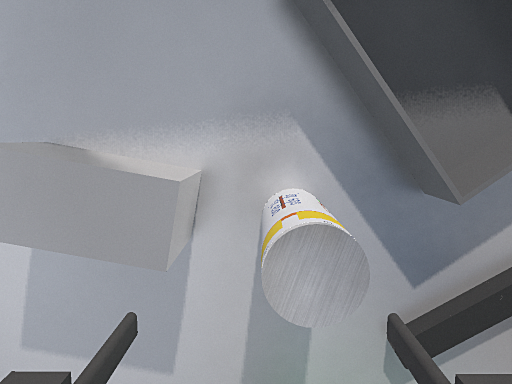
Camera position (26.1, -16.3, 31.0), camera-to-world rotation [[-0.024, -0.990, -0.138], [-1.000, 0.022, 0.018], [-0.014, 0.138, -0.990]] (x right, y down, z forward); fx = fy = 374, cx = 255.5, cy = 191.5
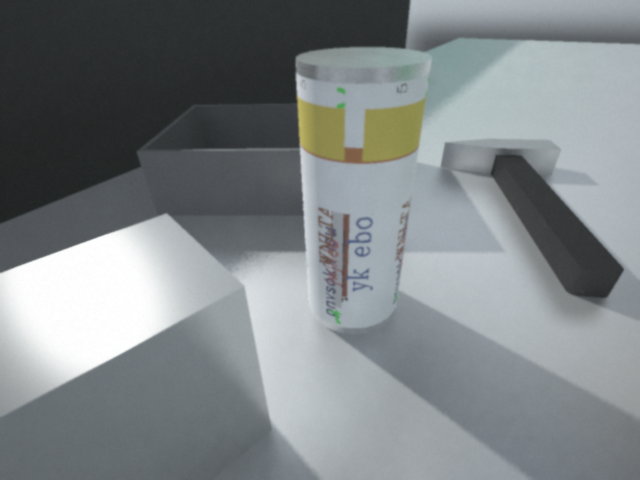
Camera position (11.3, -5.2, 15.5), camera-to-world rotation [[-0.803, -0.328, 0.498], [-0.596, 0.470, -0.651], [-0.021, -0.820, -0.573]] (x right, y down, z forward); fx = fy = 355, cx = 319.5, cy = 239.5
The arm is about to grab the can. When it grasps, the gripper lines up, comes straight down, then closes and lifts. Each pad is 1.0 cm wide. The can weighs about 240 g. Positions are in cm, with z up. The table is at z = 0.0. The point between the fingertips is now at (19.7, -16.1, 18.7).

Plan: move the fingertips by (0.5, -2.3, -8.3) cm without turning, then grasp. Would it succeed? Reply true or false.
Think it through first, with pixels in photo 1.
Open fingertips: (225, 244) and (378, 244)
Their height above the table: 10.4 cm
Way in: clear.
The fingers overlap it by 3.0 cm from their tips.
Width at the pads: 5.2 cm
Once gripped, the pads press on it about 10° from head-on.
Weight: about 240 g
Center of mass: (301, 240), 0.8 cm horizontally from the middle of where it's gripped
The pads can hold that.
Answer: true
